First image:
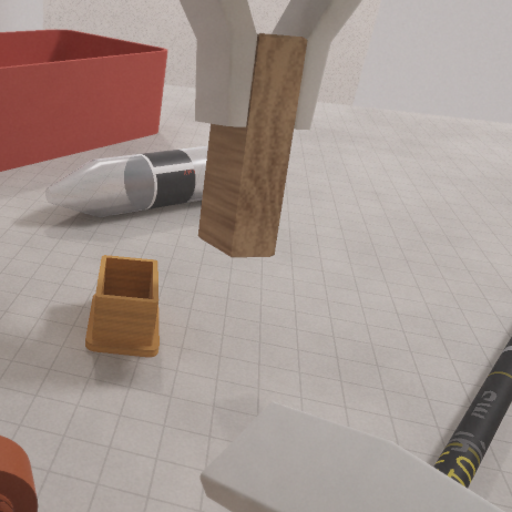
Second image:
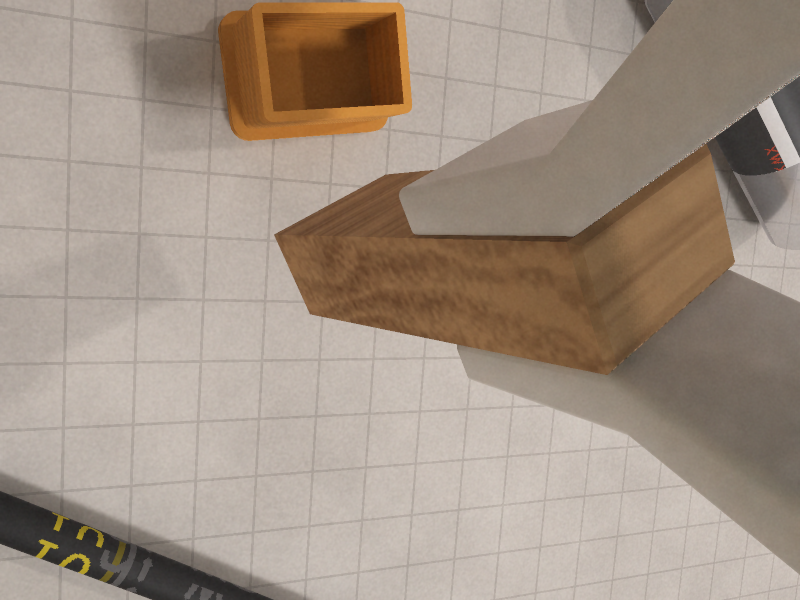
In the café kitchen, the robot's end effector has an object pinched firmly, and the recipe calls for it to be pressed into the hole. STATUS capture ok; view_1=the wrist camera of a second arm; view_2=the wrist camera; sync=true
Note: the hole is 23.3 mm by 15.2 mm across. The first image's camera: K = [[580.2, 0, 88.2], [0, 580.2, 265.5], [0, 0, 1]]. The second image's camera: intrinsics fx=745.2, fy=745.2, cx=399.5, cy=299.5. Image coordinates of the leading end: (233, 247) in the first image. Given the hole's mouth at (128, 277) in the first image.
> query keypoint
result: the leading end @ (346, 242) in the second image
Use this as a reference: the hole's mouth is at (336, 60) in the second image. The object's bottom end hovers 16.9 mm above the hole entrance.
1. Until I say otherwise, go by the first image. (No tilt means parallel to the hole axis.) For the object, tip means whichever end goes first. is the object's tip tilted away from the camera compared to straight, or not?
no
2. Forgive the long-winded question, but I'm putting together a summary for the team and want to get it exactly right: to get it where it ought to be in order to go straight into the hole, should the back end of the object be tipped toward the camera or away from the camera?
Toward
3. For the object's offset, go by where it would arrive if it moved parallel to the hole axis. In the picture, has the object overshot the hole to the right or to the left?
It has overshot to the right.
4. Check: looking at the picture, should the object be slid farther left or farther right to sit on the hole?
Farther left
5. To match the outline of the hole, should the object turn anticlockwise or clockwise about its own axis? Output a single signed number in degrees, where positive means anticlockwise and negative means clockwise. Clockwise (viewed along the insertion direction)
-18.7
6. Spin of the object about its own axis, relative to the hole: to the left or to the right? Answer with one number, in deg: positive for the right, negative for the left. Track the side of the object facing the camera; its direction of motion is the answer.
18.7
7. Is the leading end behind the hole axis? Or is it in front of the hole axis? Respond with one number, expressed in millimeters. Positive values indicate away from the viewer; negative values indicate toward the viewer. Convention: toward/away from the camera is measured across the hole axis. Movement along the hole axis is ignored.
-4.3
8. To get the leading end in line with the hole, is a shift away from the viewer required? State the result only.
Yes
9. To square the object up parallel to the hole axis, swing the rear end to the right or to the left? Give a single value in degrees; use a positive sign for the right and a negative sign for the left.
2.4
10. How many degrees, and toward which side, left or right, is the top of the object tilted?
2.4 degrees, left
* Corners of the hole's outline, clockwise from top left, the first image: (106, 257), (153, 261), (153, 299), (100, 294)
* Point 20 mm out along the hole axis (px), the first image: (134, 217)
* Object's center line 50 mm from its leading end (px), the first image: (258, 58)
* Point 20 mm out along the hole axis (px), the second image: (381, 39)
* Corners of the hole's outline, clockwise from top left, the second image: (262, 13), (396, 12), (403, 104), (273, 111)
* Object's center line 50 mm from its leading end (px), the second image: (619, 253)
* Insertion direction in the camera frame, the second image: [-0.40, -0.14, 0.91]
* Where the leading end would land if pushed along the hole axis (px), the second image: (312, 235)
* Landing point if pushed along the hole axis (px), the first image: (223, 298)
